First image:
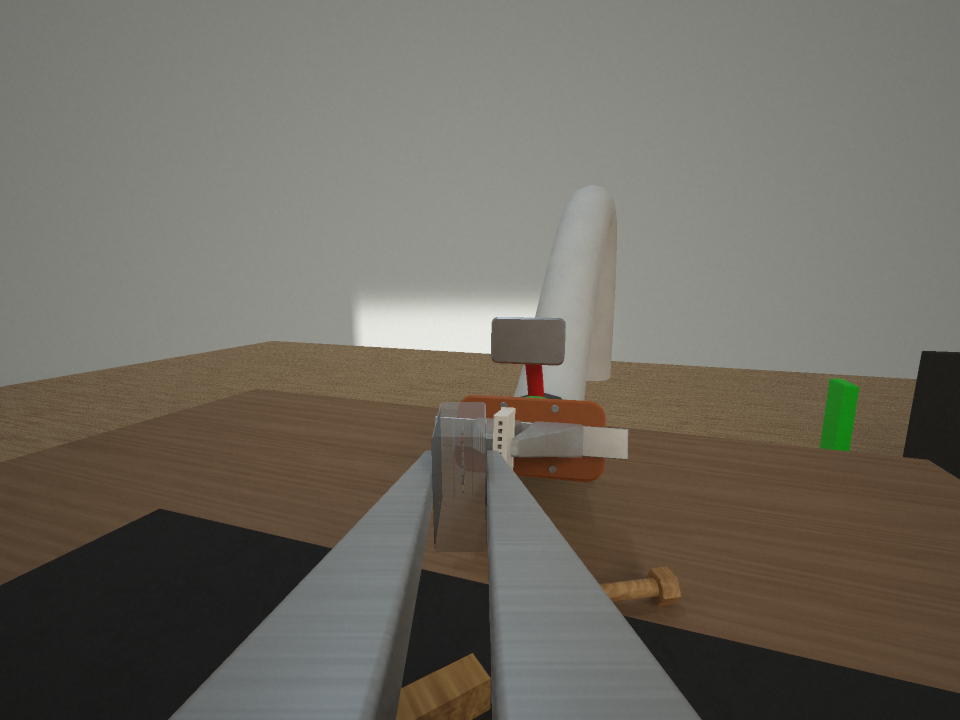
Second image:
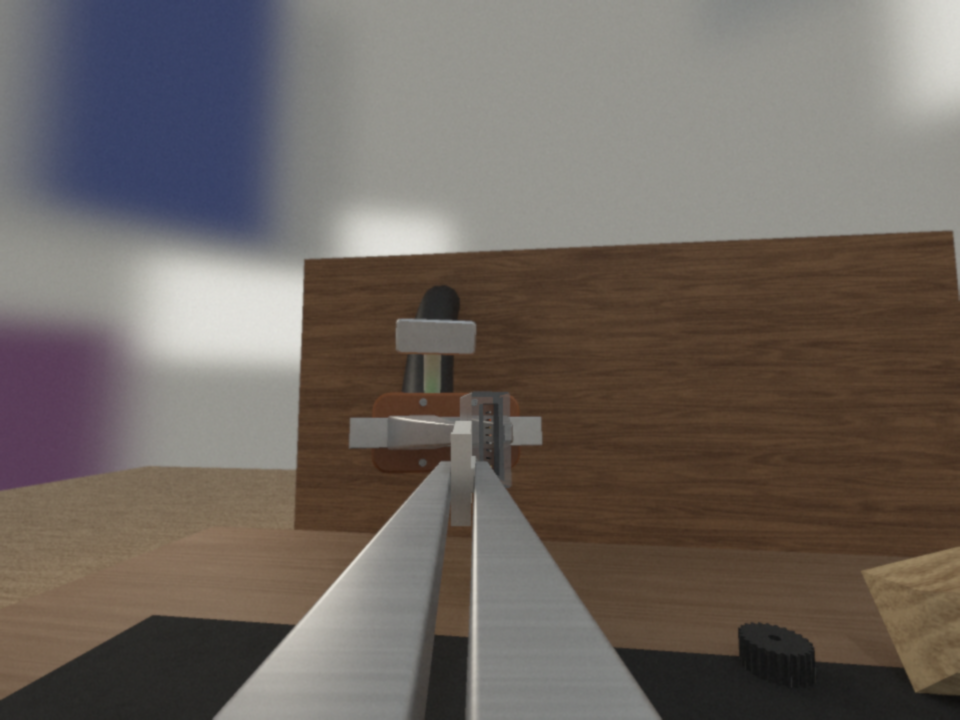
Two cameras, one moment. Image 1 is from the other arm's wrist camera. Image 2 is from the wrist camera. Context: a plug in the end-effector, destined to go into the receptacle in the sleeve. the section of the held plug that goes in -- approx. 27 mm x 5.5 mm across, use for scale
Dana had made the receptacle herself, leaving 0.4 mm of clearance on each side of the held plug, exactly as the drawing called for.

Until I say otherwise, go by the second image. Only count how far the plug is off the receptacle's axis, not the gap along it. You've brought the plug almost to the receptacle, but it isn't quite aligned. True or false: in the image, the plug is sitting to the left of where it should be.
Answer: True
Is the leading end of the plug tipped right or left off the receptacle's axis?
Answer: Right
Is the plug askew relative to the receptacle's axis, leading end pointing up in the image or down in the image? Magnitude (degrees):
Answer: 13° up
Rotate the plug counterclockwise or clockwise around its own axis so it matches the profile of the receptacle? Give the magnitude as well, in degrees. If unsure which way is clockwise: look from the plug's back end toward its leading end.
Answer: 1° clockwise
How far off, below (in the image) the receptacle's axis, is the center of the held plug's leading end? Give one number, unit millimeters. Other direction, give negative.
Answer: 6.4
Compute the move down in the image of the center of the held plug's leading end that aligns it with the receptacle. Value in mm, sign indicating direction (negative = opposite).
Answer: -6.4
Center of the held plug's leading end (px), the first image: (499, 450)
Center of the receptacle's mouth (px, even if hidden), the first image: (463, 452)
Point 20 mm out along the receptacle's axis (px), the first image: (465, 429)
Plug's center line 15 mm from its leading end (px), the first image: (505, 443)
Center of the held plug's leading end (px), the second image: (463, 458)
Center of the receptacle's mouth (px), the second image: (491, 439)
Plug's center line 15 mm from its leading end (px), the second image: (461, 473)
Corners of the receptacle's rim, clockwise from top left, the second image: (483, 403), (498, 403), (499, 475), (483, 476)
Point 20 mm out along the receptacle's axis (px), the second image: (504, 440)
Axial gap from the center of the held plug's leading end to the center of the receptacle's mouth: 14.2 mm
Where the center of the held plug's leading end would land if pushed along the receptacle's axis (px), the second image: (457, 456)
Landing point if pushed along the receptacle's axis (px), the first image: (501, 468)
